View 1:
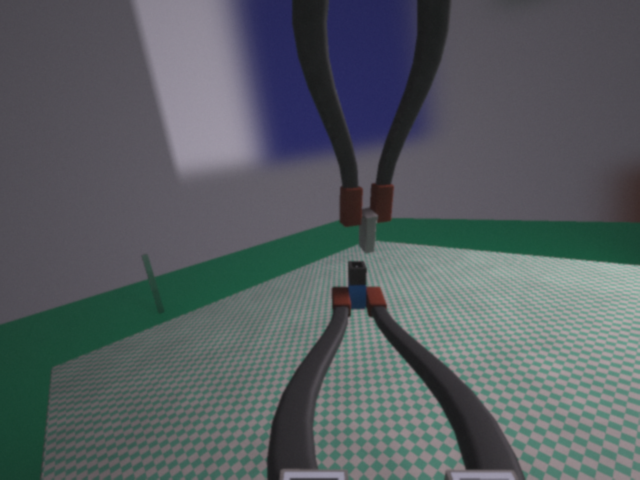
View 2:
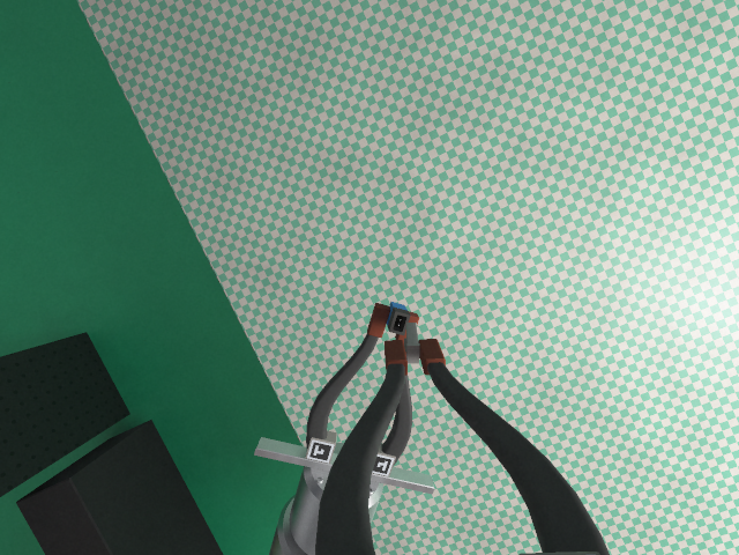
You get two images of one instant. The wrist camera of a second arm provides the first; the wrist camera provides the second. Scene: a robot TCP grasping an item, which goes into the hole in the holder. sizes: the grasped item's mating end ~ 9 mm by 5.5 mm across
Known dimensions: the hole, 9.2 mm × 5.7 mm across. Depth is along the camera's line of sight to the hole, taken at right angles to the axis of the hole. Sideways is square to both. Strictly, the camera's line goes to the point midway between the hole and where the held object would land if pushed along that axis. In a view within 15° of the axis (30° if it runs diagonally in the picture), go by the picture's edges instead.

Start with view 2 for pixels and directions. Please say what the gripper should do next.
Tilt the item's tail end 13 deg right and 12 deg to the near side, pivoting on its tip. Turn it 18 deg clockwise, as seen from its tail end. Move the item 0.0043 m left and 0.0027 m to the near side. Then push it straight in.

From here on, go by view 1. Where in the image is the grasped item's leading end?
(366, 248)

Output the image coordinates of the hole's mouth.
(357, 264)

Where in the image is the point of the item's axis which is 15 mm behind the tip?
(367, 224)

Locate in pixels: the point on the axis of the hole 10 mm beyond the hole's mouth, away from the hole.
(357, 246)

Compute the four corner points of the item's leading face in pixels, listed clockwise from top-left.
(358, 245), (367, 243), (374, 252), (365, 254)

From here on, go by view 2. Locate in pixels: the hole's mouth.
(399, 323)

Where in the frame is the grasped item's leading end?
(411, 329)

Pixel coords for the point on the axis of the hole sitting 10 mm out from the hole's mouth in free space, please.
(402, 329)

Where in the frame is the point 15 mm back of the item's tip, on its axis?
(412, 346)

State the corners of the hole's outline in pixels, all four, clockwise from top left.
(397, 314), (407, 317), (402, 332), (392, 329)

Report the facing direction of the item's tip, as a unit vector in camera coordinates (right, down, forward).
[0.07, -0.43, 0.90]

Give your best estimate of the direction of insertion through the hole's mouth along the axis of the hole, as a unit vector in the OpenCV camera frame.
[-0.05, -0.16, 0.99]

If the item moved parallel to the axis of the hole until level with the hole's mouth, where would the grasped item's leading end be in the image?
(408, 324)

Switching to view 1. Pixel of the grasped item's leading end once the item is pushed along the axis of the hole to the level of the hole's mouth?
(366, 263)
